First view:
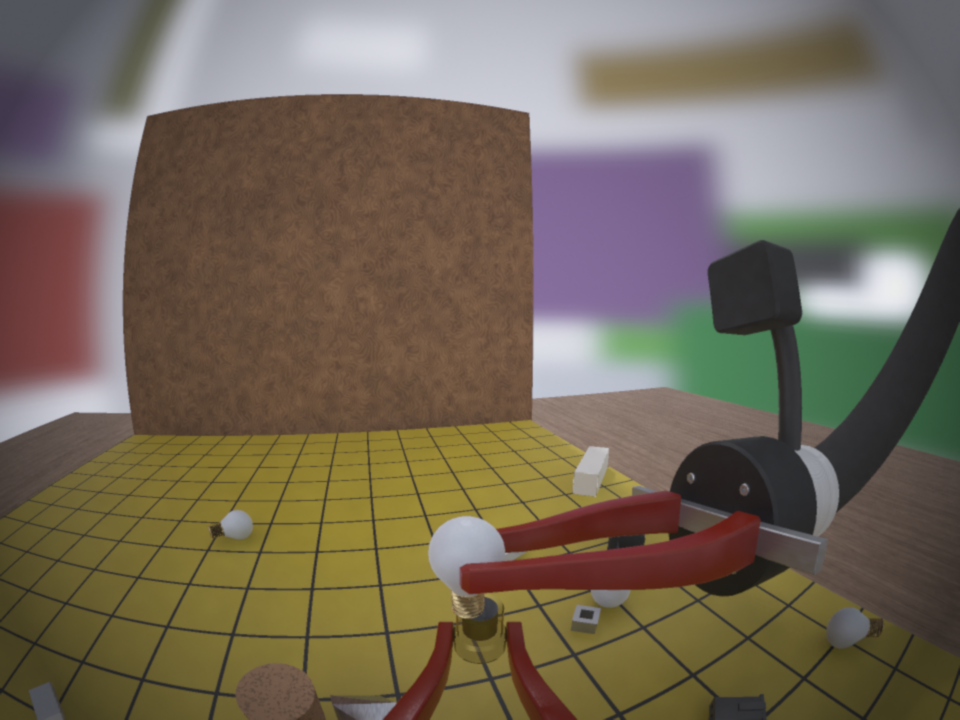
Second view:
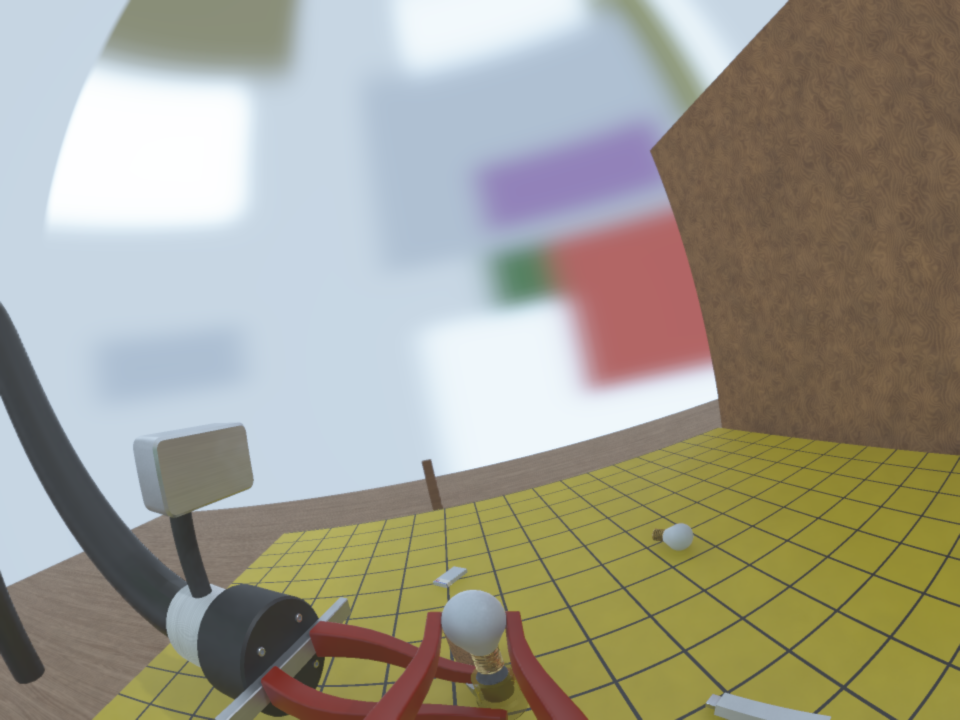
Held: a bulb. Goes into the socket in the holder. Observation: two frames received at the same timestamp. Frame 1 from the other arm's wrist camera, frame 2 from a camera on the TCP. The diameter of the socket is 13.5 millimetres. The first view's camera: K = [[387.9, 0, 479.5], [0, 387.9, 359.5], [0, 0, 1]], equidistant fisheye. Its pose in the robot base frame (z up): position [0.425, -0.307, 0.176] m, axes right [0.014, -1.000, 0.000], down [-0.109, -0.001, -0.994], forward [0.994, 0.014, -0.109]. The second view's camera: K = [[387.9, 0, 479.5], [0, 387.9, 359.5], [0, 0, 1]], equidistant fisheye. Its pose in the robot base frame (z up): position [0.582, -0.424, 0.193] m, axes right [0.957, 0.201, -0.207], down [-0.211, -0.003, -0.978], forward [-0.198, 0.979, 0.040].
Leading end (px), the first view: (468, 608)
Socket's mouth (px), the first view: (479, 608)
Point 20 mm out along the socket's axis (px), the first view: (479, 568)
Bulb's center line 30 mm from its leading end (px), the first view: (466, 545)
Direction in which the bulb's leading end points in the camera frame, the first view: [0.00, 0.99, 0.16]
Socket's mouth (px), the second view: (492, 674)
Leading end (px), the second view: (490, 666)
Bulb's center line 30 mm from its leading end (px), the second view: (471, 614)
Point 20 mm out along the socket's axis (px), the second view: (479, 640)
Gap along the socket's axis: 1 mm
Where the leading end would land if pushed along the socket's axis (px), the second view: (491, 667)
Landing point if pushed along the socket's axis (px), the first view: (468, 610)
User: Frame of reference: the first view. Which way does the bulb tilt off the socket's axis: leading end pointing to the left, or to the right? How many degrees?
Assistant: 0.0°
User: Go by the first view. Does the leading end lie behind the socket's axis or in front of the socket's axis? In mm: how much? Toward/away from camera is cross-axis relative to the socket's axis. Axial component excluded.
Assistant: In front, 1 mm
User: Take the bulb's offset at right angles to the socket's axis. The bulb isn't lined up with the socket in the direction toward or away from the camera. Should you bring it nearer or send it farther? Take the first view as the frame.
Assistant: Farther
